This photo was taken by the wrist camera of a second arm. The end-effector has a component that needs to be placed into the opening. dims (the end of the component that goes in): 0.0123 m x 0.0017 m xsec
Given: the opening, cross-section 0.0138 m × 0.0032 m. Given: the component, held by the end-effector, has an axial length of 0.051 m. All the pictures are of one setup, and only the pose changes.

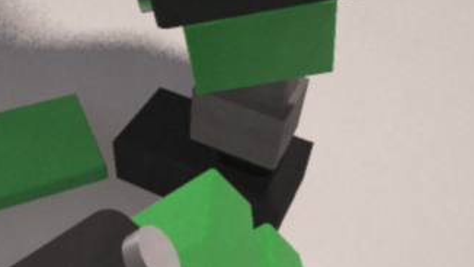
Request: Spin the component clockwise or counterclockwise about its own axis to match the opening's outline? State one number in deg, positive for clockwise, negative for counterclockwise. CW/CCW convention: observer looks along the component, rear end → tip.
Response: 0
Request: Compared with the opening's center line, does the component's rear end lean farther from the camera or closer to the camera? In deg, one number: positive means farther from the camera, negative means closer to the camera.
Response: 0
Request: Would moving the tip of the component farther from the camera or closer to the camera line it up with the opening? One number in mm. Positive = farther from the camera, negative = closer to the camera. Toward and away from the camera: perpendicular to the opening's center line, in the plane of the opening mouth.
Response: 0
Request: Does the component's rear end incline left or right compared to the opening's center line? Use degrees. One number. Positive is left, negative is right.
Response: 0

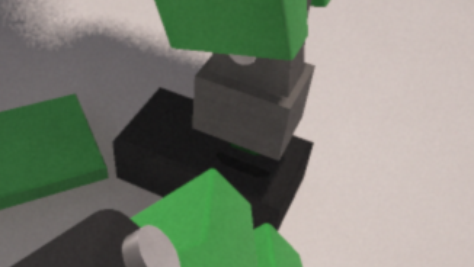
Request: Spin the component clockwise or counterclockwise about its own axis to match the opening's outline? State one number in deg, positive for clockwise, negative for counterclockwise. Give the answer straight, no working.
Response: 0
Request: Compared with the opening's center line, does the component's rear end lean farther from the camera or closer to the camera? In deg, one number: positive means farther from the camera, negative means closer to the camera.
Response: 0
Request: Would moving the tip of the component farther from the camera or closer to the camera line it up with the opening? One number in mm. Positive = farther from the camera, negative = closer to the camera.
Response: 0
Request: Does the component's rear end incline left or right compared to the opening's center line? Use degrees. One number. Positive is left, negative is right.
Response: 0

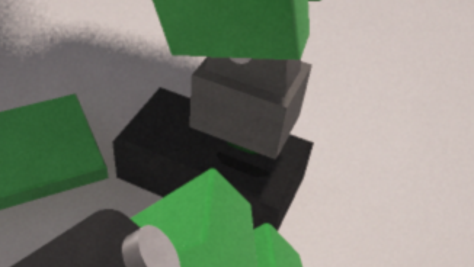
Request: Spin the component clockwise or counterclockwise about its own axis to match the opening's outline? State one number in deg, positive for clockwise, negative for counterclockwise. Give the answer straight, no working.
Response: 0
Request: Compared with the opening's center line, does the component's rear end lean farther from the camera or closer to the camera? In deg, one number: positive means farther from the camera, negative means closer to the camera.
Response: 0
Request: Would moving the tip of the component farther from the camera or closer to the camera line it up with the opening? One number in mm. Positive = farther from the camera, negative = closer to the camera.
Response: 0
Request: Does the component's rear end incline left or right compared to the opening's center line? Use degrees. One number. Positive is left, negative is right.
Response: 0

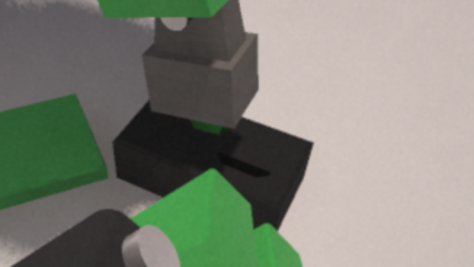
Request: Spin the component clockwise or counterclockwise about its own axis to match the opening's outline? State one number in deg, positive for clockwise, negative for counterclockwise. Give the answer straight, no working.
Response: 2
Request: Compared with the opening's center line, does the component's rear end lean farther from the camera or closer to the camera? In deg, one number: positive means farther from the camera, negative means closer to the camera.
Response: 5
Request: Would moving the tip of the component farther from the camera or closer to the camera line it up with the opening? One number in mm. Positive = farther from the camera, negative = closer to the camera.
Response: -4
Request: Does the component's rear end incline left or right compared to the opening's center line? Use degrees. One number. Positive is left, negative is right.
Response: 8
